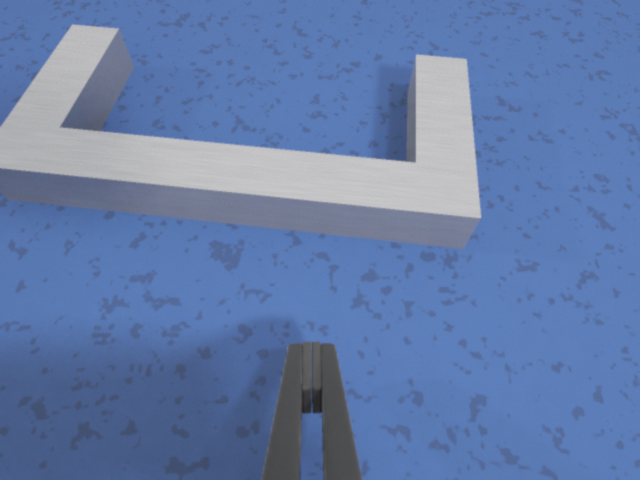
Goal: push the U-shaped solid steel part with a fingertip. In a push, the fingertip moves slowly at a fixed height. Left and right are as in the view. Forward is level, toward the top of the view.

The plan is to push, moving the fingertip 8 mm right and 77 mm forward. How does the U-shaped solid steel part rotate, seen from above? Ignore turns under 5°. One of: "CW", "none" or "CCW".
CCW

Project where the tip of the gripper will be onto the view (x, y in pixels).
(334, 146)

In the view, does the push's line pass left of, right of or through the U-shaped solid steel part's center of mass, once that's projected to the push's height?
Right of it

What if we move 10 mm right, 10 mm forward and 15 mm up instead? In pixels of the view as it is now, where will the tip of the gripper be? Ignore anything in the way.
(350, 295)
